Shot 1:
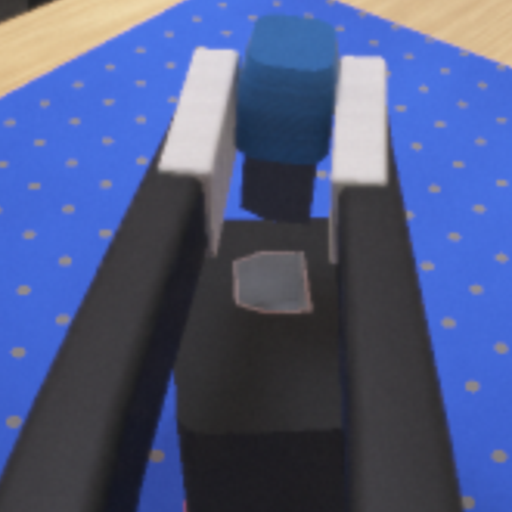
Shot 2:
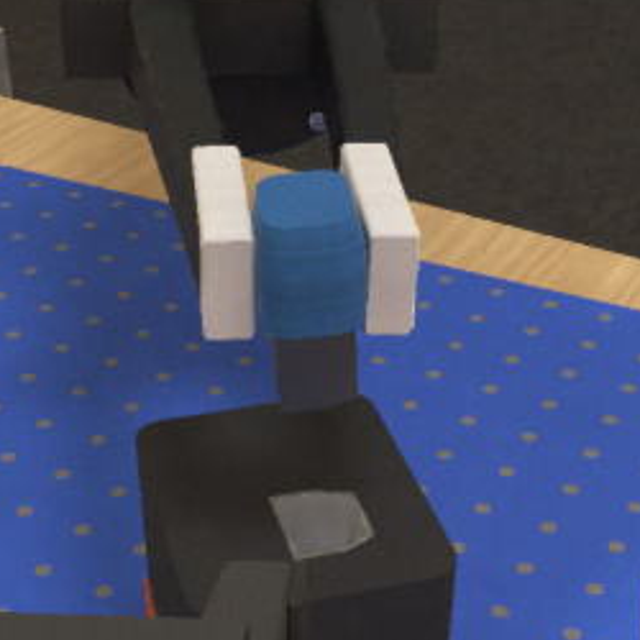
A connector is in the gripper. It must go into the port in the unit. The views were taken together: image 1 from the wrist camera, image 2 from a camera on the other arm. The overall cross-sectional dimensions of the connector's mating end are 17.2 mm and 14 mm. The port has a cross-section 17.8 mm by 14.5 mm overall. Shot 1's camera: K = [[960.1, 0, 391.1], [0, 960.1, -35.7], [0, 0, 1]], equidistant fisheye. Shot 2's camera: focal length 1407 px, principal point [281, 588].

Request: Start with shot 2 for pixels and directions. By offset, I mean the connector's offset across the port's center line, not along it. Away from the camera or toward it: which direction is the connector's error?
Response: Away from the camera.
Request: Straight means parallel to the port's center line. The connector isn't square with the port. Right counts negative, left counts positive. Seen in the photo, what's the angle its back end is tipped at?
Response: 3°
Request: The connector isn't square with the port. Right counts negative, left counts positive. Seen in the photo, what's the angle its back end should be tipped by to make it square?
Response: -3°
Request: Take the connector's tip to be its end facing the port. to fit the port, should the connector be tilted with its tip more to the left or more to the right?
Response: left
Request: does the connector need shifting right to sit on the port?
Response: yes
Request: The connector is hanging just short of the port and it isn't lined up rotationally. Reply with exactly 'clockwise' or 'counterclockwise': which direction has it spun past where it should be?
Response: clockwise
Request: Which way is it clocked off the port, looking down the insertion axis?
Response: Clockwise
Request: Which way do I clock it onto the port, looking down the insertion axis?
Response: Counterclockwise
